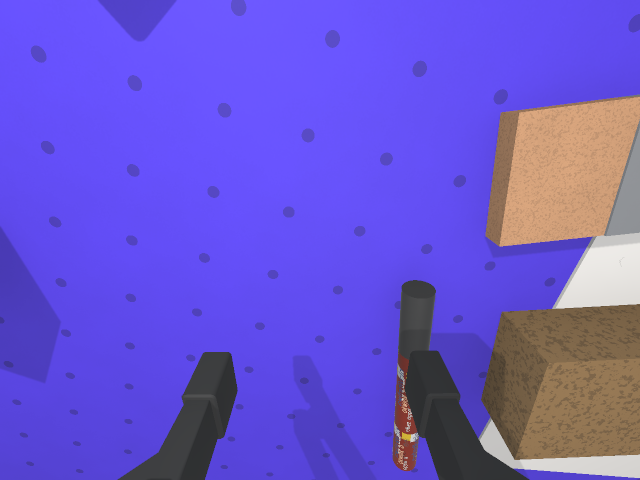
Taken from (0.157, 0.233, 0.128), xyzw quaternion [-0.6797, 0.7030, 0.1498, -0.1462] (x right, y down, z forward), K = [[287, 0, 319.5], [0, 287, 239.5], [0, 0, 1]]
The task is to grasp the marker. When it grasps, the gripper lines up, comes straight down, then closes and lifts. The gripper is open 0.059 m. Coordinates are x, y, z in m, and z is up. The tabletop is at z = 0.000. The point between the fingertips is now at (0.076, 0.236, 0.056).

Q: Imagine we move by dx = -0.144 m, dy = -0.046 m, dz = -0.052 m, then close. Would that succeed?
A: Yes
